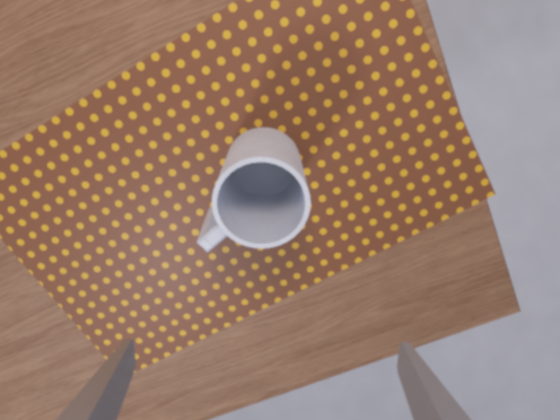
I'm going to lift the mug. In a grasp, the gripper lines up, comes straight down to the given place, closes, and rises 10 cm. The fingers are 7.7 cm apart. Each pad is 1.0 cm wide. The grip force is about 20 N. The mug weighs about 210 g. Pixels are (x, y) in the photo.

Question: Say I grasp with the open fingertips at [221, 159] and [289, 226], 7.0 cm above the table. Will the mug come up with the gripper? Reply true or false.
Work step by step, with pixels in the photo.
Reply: Way in: clear.
The fingers overlap it by 2.9 cm from their tips.
Width at the pads: 6.8 cm
Once gripped, the pads press on it head-on.
Weight: about 210 g
Center of mass: [257, 183], 0.5 cm horizontally from the middle of where it's gripped
The pads can hold that.
Answer: true
